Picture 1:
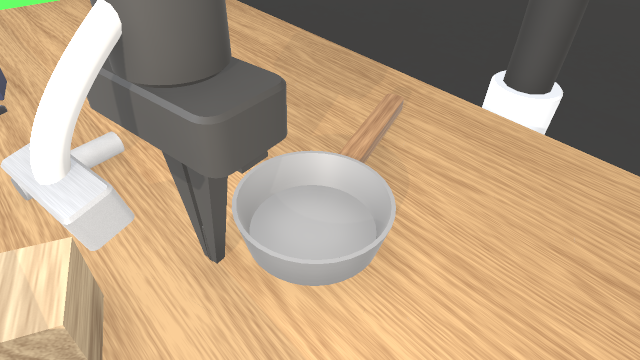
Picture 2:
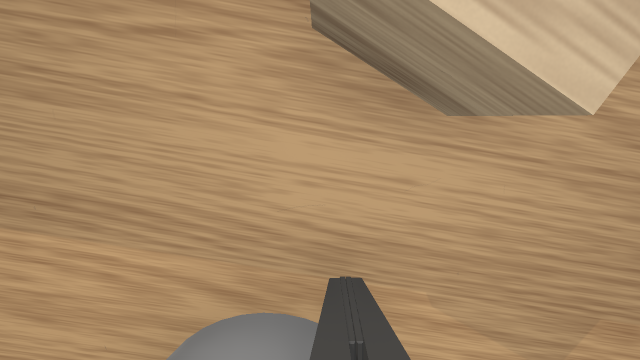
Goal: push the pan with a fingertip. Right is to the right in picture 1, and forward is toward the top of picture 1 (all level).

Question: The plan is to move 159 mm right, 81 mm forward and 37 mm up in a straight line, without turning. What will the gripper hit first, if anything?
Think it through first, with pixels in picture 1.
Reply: Path of the gripper's tip: (215, 257) to (409, 161)
Height above the table: 8 mm to 44 mm
After 12 mm, a finger hits the pan at (240, 229).
Answer: The pan
